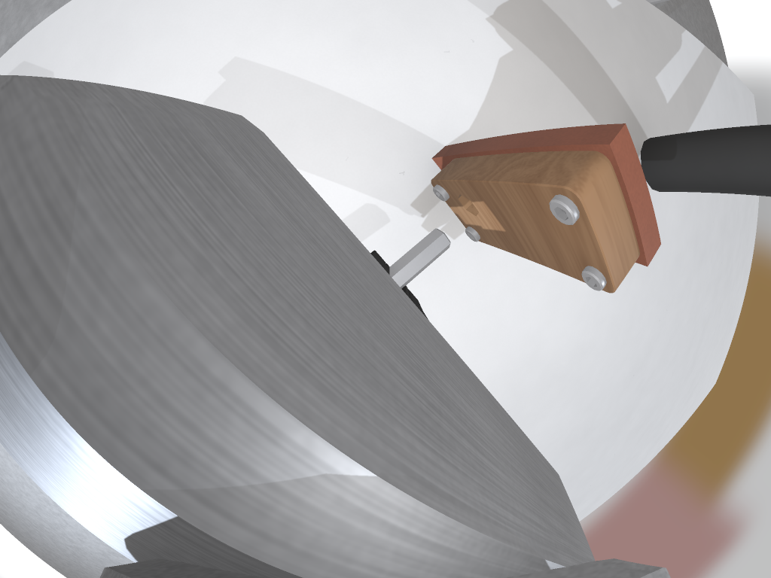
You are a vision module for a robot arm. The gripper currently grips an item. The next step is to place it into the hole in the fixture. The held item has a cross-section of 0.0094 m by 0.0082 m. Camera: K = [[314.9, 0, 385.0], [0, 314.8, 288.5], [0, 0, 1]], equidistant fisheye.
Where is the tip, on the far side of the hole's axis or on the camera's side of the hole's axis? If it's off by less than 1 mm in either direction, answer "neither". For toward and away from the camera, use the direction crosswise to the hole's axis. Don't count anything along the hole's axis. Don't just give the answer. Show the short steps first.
Tip at (443, 237), hole at (468, 205)
Gap along the axis ≈ 10.6 mm
Pushed straight in, it lands at (462, 218)
Its miss has a component of 13.2 px away from the camera
Scale that way ≈ 0.84 px/mm
Offset = 13.2 / 0.84 = 15.7 mm
So: Far side

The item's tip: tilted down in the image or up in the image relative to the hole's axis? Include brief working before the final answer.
Tip at (443, 237)
20 mm back along its center line: (404, 270)
If it were straight, that would be at (406, 273)
The difference has a component of 3.8 px up in the image
At about 2.69 px/mm, that's 3.8 / 2.69 = 1.4 mm
Its tail end leans asin(1.4 / 20) = 4° that way, so its tip points down in the image
So: Down

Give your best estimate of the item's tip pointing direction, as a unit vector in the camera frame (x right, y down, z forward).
[0.76, -0.65, 0.07]
